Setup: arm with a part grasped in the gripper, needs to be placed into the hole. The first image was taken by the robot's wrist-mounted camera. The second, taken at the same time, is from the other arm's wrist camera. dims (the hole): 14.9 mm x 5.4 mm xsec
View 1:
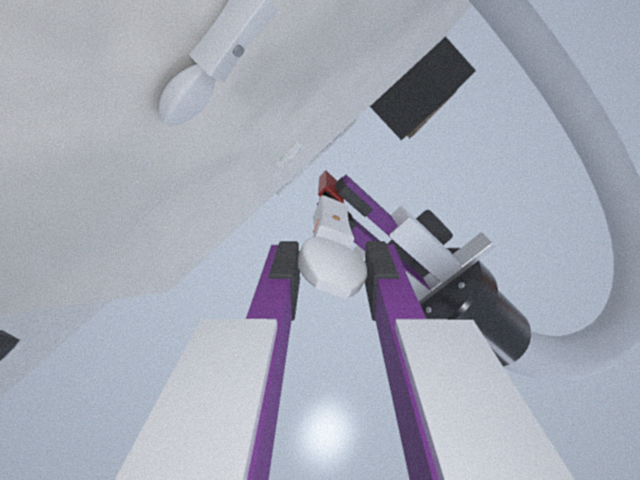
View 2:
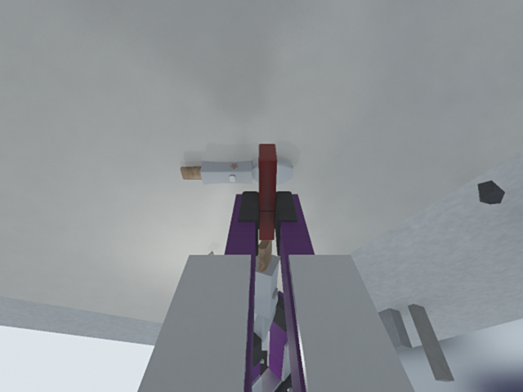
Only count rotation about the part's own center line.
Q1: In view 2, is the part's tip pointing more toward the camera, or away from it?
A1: toward

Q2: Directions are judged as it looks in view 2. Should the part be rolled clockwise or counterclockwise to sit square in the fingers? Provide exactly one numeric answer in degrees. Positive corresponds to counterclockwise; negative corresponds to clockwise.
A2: -22

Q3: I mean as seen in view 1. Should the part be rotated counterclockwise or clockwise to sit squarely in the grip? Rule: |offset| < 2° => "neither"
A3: counterclockwise

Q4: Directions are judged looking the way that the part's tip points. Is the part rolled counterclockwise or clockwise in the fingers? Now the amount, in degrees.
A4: clockwise, 22°

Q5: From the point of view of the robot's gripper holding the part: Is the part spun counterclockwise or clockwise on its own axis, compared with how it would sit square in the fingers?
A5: clockwise
